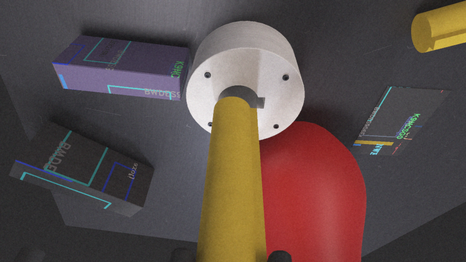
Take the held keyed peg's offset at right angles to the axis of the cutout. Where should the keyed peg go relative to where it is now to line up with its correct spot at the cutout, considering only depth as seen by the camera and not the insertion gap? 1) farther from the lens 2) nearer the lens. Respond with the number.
2
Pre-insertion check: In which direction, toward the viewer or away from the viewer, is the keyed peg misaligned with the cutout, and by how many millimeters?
Away from the viewer, 2.0 mm
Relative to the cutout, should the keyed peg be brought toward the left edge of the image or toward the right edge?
It should be brought toward the right edge.
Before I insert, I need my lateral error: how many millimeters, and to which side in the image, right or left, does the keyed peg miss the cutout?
4.0 mm, left
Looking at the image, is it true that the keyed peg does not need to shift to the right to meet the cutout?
No
